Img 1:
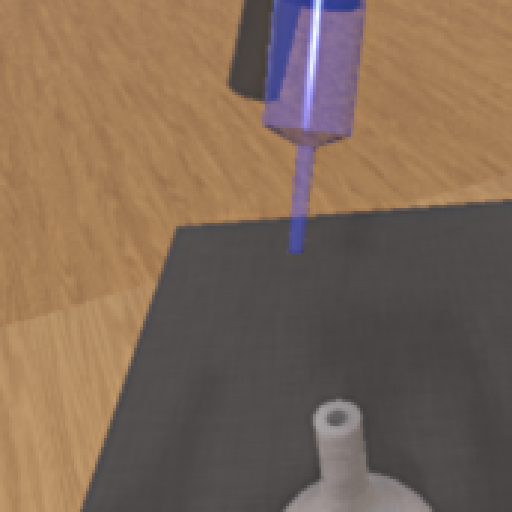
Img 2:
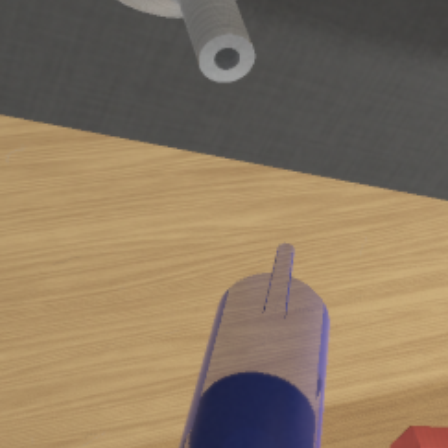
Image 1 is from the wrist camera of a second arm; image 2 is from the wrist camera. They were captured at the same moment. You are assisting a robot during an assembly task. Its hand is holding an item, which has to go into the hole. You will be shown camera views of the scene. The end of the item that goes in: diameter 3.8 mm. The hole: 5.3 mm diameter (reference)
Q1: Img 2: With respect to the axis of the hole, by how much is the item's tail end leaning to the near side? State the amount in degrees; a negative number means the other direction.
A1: 26.0

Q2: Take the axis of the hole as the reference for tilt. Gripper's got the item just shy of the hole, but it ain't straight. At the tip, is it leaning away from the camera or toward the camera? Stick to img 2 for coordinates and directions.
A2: Away

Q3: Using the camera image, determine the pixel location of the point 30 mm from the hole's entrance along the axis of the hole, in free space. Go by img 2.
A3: [263, 161]

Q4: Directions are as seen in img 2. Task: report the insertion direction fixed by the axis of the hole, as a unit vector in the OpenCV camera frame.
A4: [-0.31, -0.80, 0.51]

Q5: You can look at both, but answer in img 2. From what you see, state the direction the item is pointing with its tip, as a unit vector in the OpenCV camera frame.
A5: [0.00, -0.57, 0.82]

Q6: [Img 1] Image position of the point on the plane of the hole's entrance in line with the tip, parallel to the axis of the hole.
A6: [321, 421]

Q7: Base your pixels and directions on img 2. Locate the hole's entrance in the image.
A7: [227, 58]

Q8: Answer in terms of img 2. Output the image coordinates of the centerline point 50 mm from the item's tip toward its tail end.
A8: [254, 426]

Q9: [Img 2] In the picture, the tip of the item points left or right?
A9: right

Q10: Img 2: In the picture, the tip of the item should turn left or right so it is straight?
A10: left

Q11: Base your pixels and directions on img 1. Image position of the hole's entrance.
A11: [337, 417]

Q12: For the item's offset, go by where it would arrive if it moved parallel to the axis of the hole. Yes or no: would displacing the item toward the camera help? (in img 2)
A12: Yes

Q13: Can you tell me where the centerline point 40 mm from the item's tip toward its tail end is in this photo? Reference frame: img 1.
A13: [315, 49]

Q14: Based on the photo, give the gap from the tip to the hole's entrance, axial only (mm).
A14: 48.6 mm

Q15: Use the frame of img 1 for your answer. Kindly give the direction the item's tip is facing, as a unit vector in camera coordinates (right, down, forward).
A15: [-0.11, 0.98, 0.15]

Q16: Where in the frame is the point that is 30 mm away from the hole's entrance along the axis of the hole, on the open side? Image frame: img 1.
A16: [323, 319]

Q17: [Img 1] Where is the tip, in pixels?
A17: [295, 251]

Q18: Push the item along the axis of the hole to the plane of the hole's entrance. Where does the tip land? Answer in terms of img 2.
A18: [224, 74]

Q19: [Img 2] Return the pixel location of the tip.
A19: [285, 250]

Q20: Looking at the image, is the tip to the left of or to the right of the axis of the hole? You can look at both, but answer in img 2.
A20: Left

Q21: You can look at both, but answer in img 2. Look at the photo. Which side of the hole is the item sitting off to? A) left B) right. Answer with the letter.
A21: A
